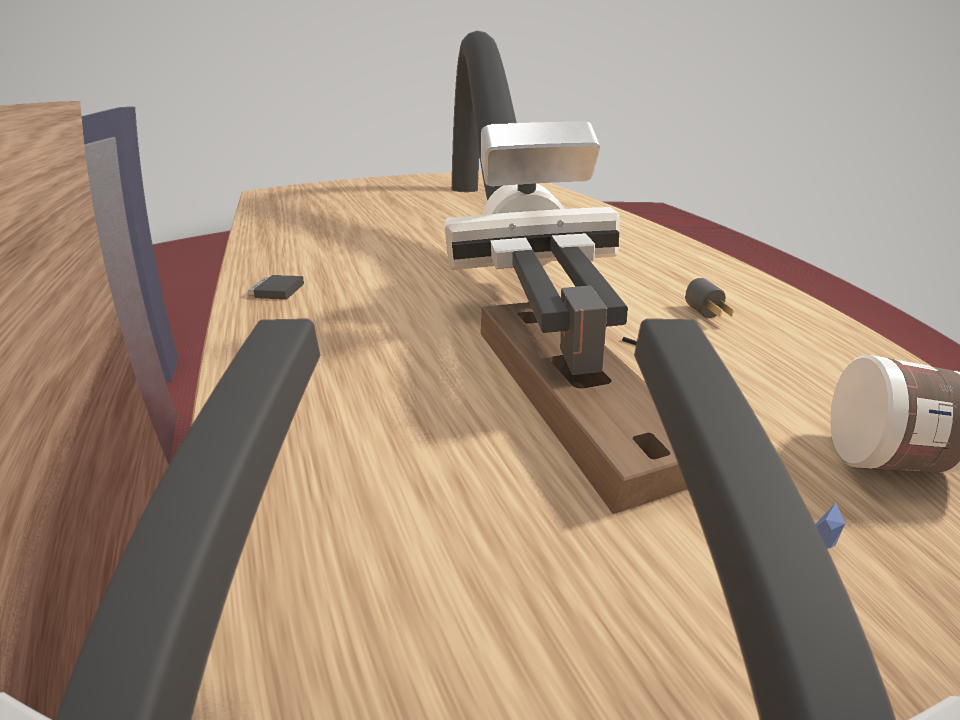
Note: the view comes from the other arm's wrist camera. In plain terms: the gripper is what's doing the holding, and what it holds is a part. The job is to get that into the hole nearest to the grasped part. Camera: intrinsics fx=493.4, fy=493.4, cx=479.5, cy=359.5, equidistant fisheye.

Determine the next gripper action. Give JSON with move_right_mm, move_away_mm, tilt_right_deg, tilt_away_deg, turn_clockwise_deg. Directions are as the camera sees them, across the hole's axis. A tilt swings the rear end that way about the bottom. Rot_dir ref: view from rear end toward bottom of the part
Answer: {"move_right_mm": 0.4, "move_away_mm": -1.4, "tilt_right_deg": 5, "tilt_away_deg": 4, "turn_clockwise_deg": -13}
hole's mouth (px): (579, 369)
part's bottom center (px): (580, 359)
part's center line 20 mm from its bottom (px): (582, 326)
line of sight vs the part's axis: 58°
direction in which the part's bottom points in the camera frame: [0.06, 0.84, 0.54]
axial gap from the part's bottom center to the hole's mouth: 5.1 mm
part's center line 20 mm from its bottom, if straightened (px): (586, 325)
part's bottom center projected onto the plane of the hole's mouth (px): (579, 368)
